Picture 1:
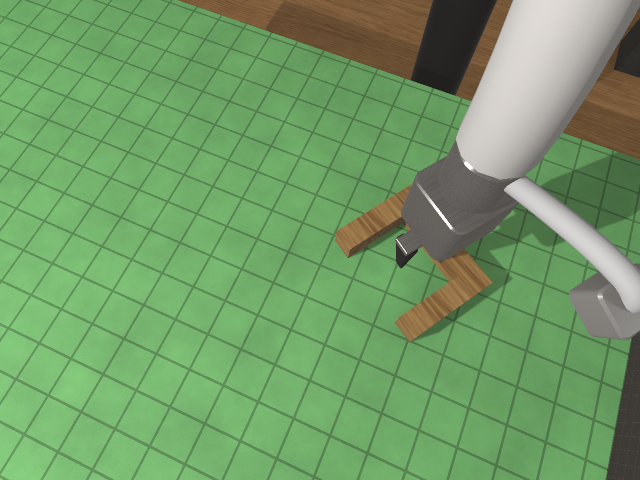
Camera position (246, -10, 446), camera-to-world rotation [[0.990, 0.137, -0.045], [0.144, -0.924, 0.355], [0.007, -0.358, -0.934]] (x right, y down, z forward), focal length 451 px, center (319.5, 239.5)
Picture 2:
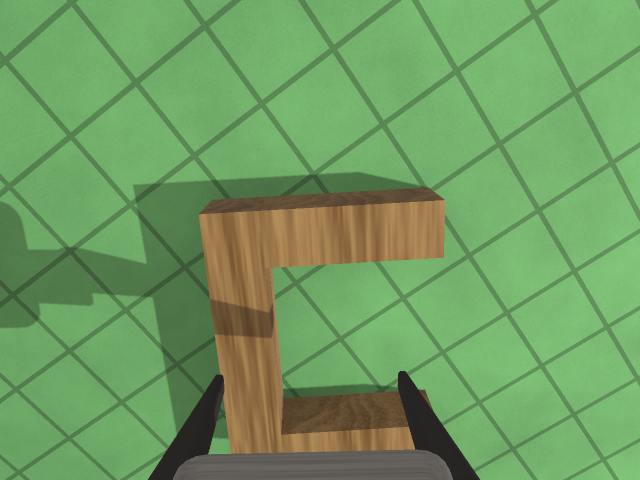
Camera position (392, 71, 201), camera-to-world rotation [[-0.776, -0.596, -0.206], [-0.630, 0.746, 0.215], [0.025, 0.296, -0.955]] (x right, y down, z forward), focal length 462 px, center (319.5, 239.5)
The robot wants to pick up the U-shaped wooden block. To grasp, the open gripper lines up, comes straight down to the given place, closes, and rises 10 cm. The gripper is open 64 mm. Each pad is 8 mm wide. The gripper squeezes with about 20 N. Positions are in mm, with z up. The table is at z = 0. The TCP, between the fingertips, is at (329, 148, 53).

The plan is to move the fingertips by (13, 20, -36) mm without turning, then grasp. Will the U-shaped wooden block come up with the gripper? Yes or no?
Yes
